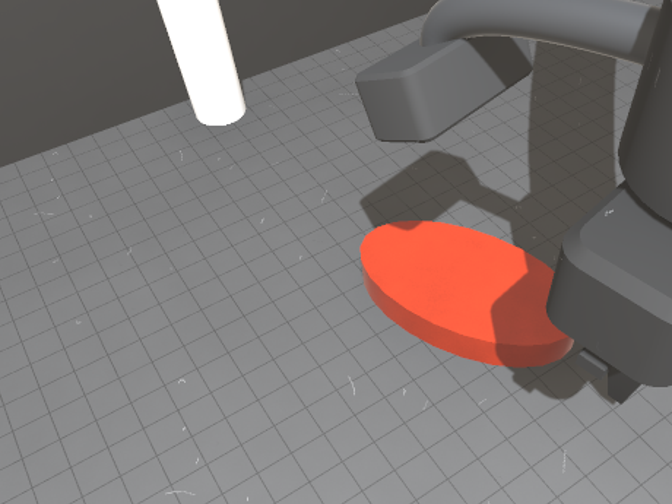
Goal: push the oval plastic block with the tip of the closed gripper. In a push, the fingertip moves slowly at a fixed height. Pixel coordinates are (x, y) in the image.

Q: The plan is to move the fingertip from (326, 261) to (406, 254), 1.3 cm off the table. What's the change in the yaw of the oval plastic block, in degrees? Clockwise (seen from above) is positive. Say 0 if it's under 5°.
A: 12
